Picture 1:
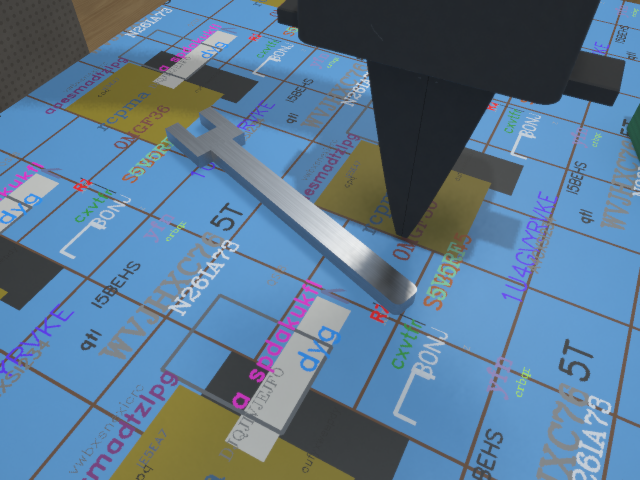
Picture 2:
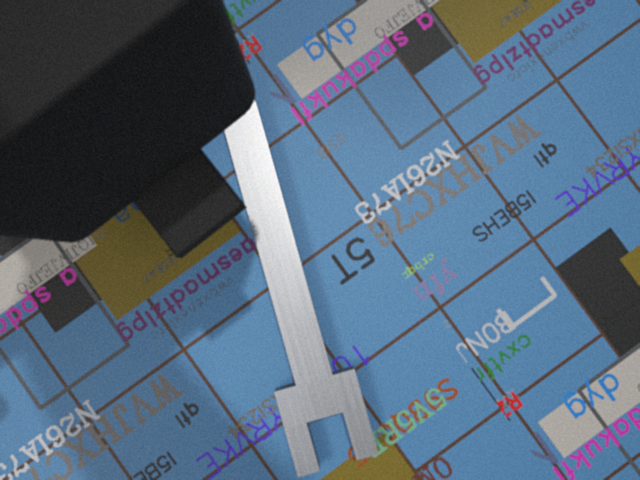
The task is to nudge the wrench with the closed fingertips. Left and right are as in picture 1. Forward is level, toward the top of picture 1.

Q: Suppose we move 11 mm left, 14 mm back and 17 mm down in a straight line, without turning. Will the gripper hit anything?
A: Yes.
